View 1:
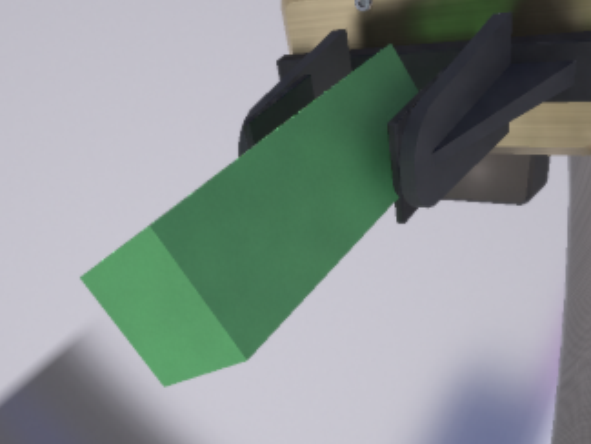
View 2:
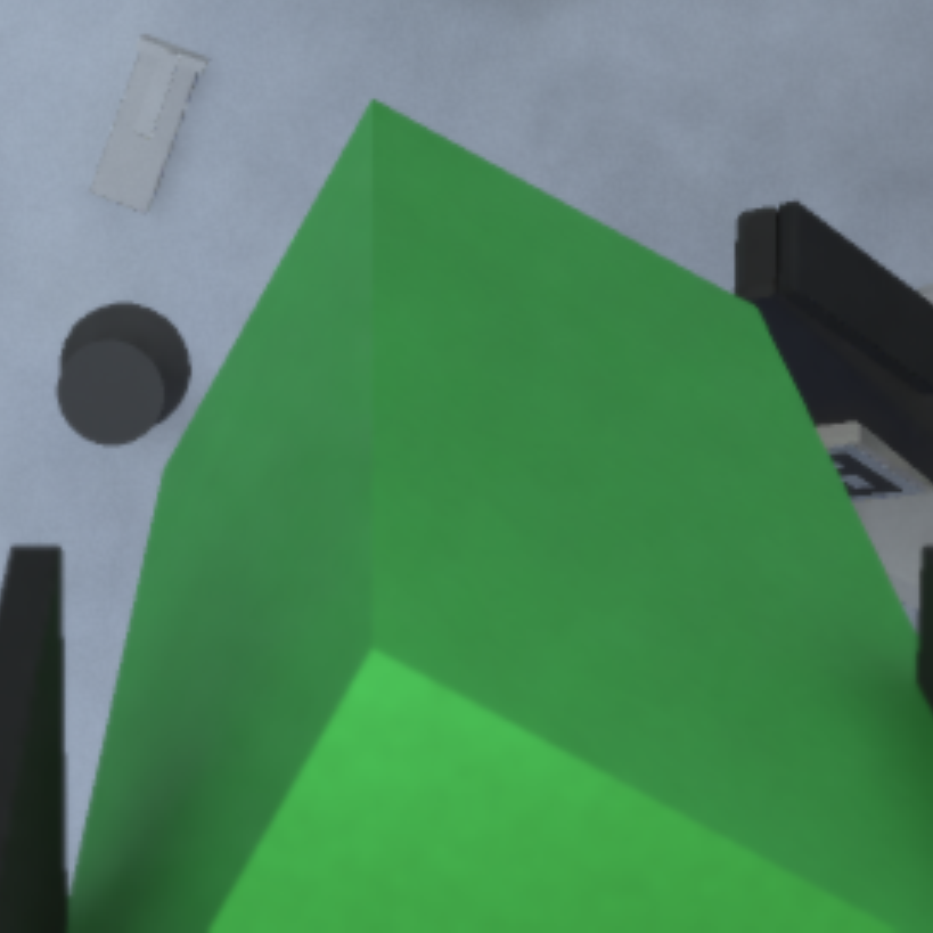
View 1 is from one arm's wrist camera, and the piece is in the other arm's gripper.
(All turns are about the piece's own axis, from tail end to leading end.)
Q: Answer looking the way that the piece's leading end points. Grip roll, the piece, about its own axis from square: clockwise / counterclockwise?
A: clockwise
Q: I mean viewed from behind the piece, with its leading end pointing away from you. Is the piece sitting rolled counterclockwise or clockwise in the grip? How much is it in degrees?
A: clockwise, 29 degrees
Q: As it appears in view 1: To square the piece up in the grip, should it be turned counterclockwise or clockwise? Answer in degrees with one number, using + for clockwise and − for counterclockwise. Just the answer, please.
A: 29
